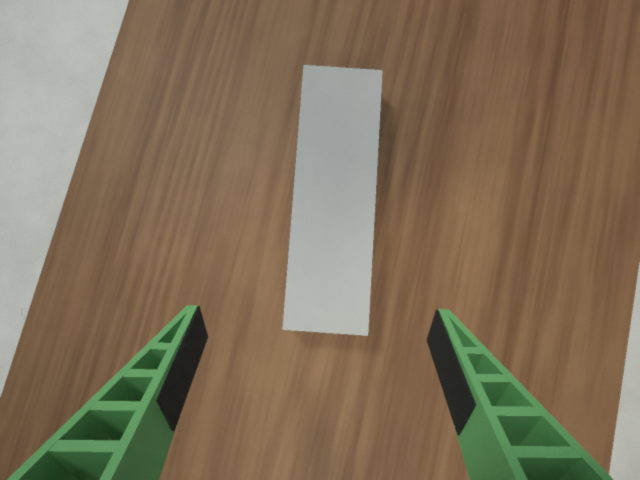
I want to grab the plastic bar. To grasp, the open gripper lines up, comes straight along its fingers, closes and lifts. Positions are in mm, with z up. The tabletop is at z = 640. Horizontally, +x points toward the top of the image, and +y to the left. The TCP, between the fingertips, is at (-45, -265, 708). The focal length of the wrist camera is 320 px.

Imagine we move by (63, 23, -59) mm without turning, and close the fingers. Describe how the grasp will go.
A finger hits the plastic bar on the way in.

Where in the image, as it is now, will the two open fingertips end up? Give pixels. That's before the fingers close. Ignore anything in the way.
(204, 194) and (351, 196)

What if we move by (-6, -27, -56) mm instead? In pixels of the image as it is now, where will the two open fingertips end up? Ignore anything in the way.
(289, 317) and (443, 319)

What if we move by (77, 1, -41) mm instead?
(236, 160) and (397, 162)

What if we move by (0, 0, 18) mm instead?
(184, 330) and (450, 334)

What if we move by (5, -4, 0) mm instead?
(216, 308) and (441, 311)
